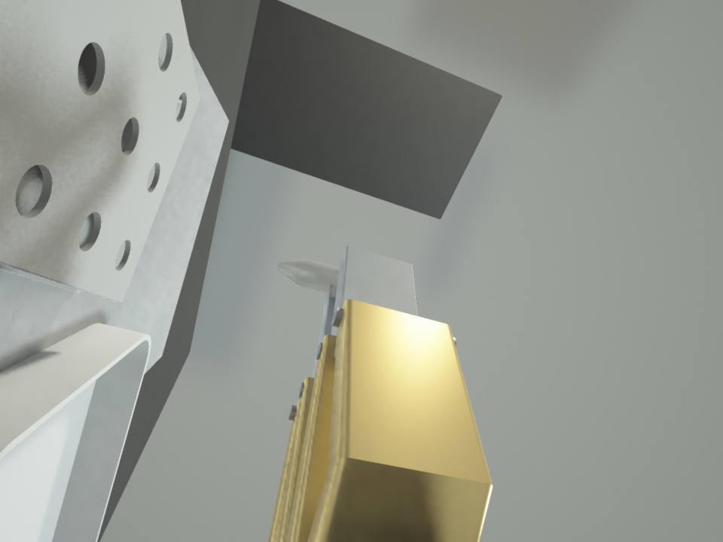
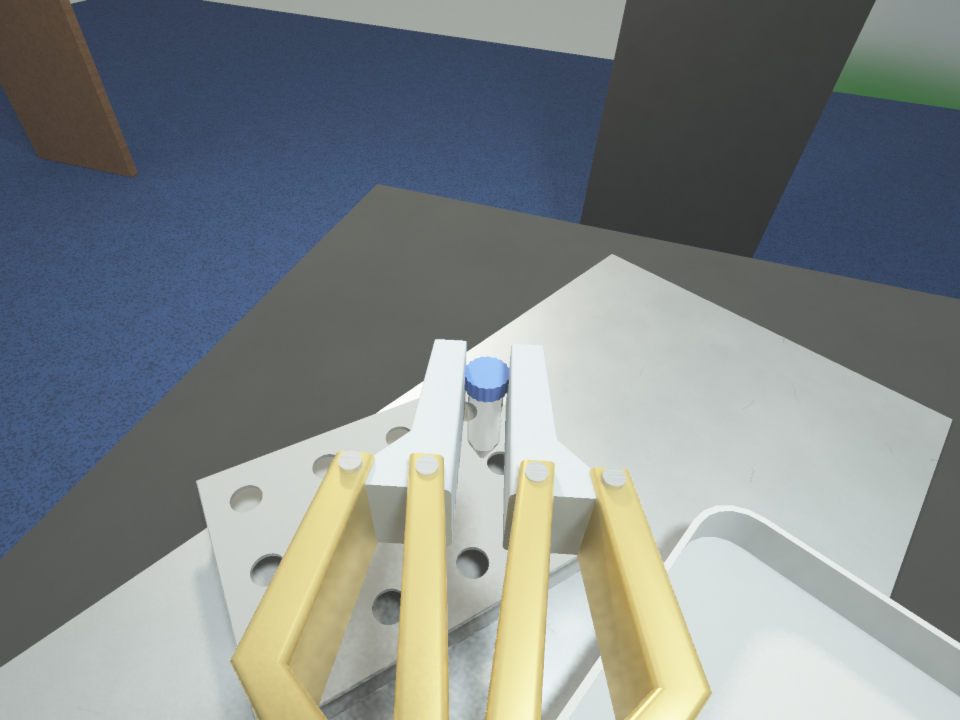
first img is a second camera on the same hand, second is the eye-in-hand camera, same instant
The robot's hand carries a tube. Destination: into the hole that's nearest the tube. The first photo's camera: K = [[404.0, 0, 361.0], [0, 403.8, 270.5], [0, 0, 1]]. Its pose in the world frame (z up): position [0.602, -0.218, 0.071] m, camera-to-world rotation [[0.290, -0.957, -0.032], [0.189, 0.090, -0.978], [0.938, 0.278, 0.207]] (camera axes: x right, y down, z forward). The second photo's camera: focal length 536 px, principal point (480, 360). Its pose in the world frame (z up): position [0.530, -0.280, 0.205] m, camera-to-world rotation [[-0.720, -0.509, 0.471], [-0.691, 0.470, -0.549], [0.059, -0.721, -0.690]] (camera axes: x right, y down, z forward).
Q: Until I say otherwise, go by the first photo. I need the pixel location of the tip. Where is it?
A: (278, 265)
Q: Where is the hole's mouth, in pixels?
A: (90, 231)
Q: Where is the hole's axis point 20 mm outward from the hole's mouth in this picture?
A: (161, 251)
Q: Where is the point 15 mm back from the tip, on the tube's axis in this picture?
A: (321, 277)
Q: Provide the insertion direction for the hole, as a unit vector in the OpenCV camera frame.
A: [-0.94, -0.28, -0.21]
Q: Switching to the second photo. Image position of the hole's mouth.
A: (472, 562)
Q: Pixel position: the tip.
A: (482, 455)
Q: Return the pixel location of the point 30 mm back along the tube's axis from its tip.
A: (486, 387)
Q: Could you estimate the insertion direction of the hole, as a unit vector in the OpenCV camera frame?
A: [-0.06, 0.72, 0.69]
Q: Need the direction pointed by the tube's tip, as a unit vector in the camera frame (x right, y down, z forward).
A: [-0.03, 0.72, 0.69]
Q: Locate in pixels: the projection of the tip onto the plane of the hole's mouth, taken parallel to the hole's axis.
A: (473, 542)
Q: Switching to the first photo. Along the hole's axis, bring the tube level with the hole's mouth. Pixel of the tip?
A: (103, 215)
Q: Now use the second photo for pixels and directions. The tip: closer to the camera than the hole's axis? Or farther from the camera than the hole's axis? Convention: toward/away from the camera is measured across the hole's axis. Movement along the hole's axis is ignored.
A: farther
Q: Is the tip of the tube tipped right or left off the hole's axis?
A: right
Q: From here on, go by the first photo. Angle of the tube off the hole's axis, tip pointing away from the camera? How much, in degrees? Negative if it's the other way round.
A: 1.3
